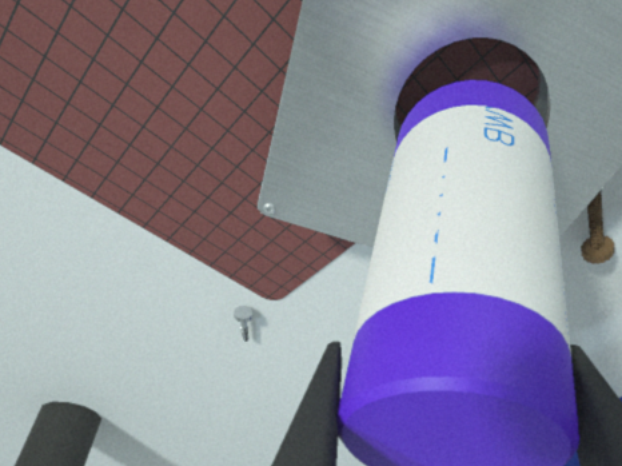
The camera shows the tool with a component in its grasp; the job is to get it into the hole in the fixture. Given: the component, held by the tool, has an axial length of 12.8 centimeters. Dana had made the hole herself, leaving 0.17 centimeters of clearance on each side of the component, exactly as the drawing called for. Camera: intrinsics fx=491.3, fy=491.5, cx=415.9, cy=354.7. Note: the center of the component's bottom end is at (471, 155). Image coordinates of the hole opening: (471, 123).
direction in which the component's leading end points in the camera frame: [0.10, -0.81, 0.58]
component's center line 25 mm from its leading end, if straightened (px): (478, 194)
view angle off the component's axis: 32°
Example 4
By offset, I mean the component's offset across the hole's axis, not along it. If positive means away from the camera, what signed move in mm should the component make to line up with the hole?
-5.2 mm
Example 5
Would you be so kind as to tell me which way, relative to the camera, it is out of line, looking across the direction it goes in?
Away from the camera
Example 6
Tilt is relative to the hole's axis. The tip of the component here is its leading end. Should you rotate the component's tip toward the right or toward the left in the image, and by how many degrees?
Toward the left, 8°
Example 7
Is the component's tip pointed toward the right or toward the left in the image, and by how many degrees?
Toward the right, 8°
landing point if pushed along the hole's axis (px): (468, 136)
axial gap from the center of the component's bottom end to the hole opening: 13.7 mm
